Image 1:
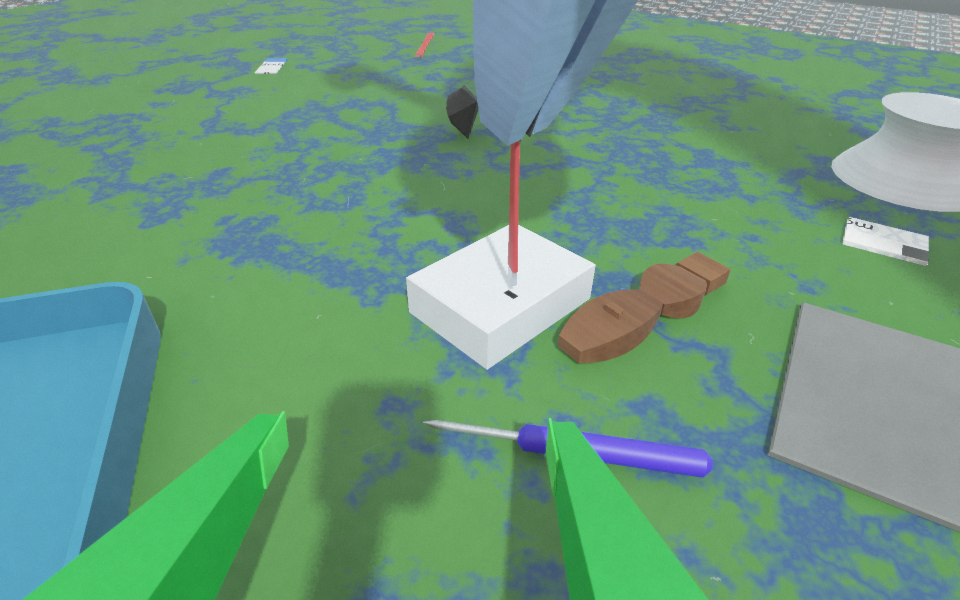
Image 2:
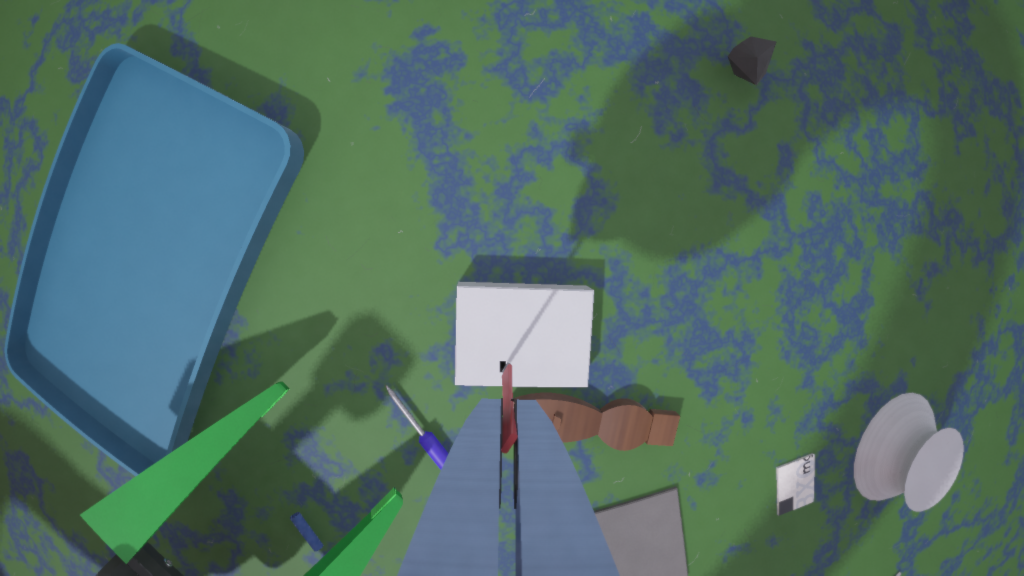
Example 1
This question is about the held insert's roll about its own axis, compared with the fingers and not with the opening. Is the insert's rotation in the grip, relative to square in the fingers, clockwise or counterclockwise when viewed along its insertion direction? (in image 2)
Clockwise
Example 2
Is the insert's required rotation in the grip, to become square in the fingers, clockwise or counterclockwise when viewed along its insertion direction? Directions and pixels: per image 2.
Counterclockwise
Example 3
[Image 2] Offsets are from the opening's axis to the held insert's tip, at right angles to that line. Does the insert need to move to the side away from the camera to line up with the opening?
Yes
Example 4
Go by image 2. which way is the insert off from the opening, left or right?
right
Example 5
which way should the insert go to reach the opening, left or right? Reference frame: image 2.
left
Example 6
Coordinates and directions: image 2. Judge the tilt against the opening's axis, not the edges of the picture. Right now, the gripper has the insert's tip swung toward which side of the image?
Right
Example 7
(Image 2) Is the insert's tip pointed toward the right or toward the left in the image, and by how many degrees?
Toward the right, 2.4°
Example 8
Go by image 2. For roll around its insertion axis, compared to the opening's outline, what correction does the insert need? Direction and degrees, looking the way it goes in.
Counterclockwise 27.7°
